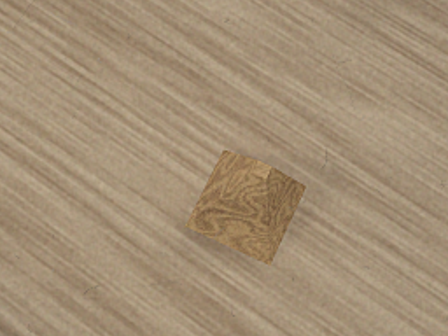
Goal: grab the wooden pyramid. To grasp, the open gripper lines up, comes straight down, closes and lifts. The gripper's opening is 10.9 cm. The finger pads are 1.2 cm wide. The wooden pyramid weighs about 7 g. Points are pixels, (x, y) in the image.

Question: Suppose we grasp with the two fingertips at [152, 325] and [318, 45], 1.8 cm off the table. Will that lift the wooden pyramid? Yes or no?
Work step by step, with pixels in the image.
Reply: Way in: clear.
The fingers overlap it by 1.2 cm from their tips.
Width at the pads: 1.5 cm
Once gripped, the pads press on it about 25° from head-on.
Weight: about 7 g
Center of mass: [250, 196], 0.4 cm horizontally from the middle of where it's gripped
The pads can hold that.
Answer: Yes
